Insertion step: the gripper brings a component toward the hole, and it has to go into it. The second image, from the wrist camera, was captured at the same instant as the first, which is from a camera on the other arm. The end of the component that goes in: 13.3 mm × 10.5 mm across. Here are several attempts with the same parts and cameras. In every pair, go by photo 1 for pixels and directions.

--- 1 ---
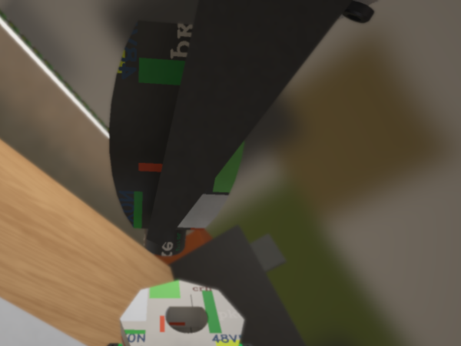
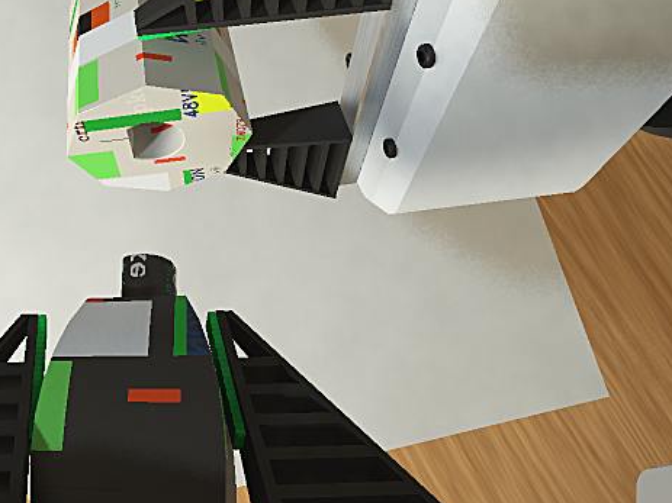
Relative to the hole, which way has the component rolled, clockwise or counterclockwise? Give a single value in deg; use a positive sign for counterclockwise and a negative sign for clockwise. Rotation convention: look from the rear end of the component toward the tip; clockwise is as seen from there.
2

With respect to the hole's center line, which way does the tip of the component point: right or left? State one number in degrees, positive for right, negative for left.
-2

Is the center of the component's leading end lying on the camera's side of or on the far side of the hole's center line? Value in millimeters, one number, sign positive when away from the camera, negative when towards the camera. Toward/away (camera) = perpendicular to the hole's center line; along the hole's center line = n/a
3.8

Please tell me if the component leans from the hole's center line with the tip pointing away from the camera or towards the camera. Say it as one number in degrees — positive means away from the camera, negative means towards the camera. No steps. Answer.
-5
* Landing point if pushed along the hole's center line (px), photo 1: (163, 307)
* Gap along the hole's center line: 26.5 mm

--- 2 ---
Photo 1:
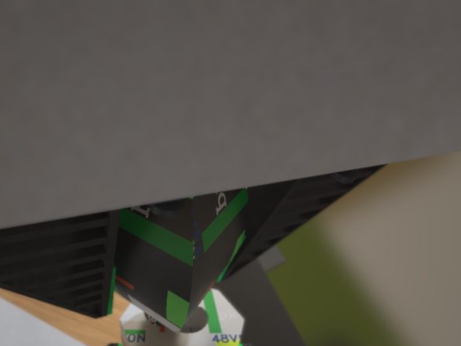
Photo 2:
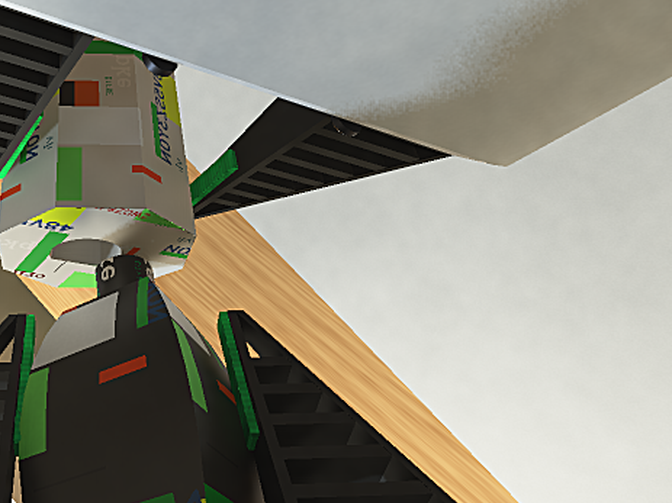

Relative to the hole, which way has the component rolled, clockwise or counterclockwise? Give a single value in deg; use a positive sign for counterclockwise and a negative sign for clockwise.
-35

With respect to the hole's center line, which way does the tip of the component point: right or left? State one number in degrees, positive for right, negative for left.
-3

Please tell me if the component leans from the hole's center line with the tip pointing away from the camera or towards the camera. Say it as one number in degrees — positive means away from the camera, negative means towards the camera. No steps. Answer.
14
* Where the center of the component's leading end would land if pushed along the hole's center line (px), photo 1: (161, 315)
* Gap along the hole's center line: 2.7 mm

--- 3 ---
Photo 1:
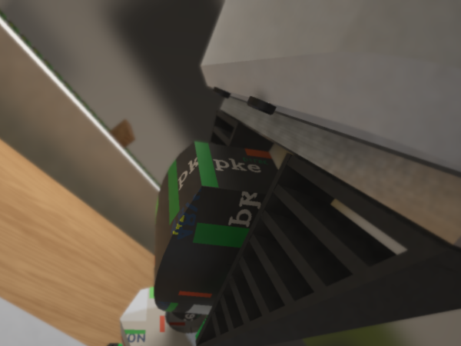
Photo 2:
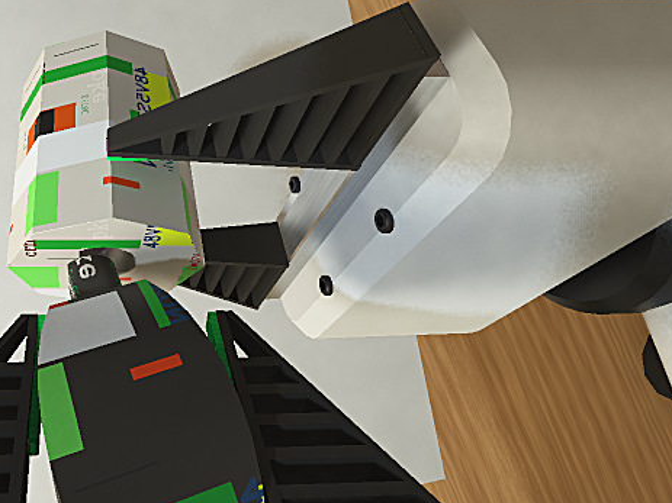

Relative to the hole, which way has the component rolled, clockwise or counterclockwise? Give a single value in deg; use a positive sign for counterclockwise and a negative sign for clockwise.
1

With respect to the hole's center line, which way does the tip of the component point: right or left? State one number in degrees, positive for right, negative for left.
-10

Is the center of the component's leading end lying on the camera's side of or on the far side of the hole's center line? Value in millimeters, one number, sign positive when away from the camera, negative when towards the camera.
3.6

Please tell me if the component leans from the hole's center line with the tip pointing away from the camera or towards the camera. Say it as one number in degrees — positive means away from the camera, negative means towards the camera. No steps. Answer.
14
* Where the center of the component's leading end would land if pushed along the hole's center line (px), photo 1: (185, 309)
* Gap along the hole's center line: 2.0 mm
